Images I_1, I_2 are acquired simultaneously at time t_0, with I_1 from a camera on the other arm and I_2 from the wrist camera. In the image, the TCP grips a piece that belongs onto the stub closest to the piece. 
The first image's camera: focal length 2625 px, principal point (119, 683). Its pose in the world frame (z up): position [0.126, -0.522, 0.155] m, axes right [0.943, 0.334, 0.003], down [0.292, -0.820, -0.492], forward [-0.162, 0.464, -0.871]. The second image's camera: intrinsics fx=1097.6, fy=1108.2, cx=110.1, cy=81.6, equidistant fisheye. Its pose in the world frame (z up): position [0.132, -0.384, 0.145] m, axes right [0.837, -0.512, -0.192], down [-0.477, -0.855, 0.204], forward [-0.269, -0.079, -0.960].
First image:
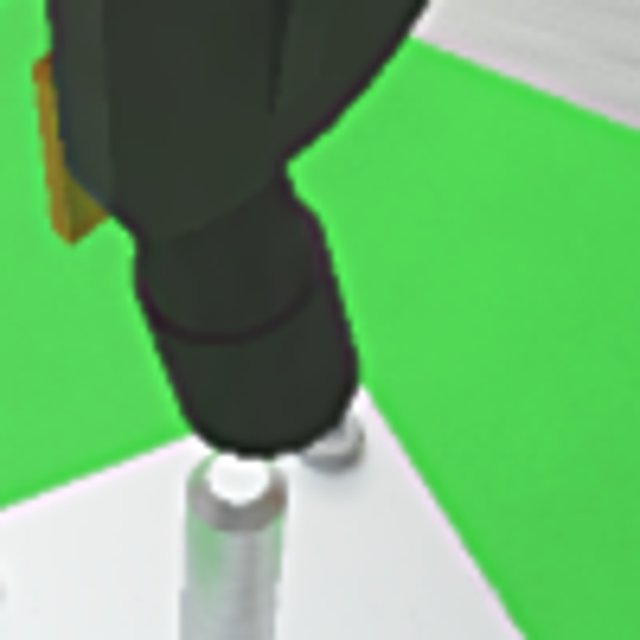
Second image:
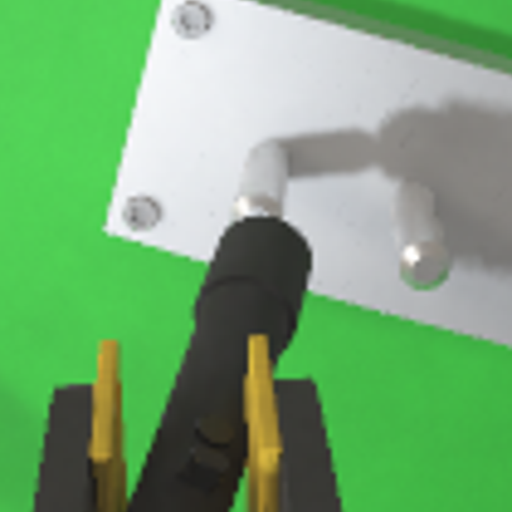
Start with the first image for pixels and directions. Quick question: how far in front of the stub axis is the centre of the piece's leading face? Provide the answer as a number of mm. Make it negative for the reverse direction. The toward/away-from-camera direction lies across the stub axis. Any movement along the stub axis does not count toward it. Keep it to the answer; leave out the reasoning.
+1.3
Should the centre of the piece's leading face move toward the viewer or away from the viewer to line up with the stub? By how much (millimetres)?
Away, 1.3 mm
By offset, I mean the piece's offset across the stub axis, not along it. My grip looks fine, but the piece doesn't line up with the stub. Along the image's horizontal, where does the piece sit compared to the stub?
To the right of it.
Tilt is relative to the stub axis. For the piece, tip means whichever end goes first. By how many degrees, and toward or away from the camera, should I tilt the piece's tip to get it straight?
4 degrees, toward the camera.
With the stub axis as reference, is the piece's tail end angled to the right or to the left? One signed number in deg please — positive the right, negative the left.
-13
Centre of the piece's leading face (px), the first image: (269, 382)
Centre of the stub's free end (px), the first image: (238, 477)
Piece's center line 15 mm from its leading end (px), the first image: (224, 249)
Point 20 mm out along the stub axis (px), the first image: (251, 299)
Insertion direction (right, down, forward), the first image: [0.00, 0.49, 0.87]
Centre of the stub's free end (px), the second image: (256, 222)
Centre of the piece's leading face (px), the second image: (265, 256)
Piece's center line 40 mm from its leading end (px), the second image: (190, 477)
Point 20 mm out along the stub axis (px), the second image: (245, 277)
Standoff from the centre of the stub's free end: 13.1 mm
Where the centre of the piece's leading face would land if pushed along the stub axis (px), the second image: (270, 222)
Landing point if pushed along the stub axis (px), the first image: (259, 494)
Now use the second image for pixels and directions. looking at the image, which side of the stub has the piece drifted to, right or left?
right
